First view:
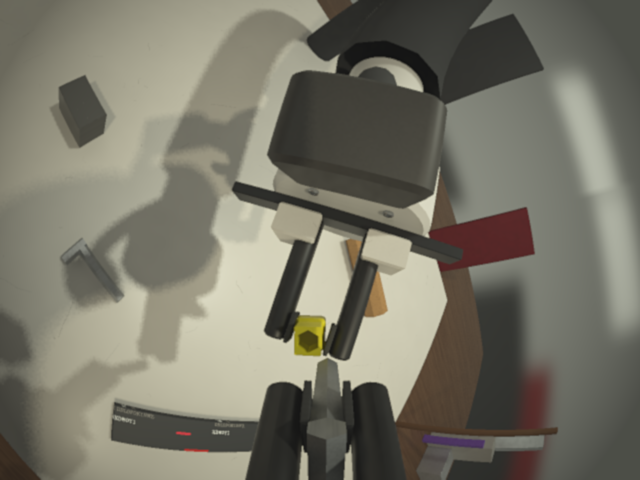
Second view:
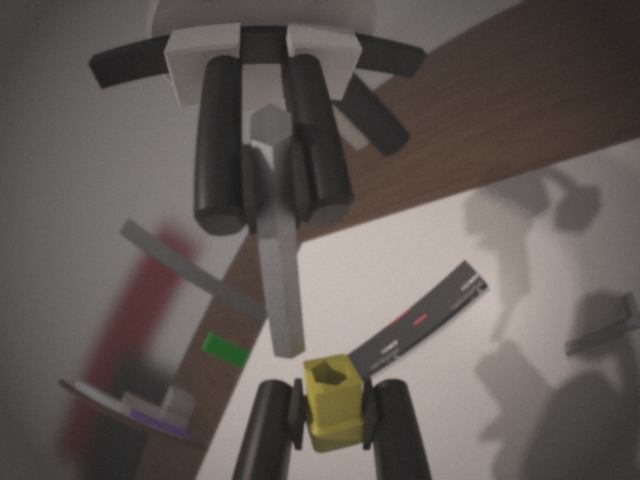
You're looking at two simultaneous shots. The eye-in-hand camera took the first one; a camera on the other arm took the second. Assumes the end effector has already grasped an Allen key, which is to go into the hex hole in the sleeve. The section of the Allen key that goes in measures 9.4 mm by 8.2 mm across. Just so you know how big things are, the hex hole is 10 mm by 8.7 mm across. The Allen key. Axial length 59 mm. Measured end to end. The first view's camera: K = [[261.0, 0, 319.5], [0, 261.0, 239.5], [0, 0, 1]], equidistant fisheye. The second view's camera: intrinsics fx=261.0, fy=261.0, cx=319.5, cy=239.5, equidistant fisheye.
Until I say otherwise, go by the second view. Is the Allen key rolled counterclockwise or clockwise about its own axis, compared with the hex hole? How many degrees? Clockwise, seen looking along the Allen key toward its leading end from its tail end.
1 degree counterclockwise

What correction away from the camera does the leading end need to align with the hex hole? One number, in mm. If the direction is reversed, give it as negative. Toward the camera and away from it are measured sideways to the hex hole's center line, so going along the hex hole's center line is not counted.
-10
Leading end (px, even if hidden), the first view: [327, 367]
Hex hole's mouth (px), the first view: [307, 341]
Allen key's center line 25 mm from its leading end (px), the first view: [327, 392]
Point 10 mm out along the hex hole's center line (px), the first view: [305, 347]
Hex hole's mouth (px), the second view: [331, 372]
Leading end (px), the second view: [288, 350]
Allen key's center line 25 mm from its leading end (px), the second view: [278, 259]
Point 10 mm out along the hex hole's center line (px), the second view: [329, 337]
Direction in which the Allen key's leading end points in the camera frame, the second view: [0.05, 0.98, 0.20]
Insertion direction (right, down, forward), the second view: [0.05, 0.98, 0.20]
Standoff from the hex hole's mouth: 1 mm
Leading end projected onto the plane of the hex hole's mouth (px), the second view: [289, 352]
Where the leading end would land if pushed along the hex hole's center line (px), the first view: [327, 367]

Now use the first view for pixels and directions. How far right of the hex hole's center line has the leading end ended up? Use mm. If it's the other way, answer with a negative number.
+9

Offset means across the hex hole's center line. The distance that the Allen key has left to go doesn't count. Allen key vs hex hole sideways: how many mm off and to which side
9 mm, right

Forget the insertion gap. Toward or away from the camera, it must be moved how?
Toward the camera

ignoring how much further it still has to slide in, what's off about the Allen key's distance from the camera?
it's too far
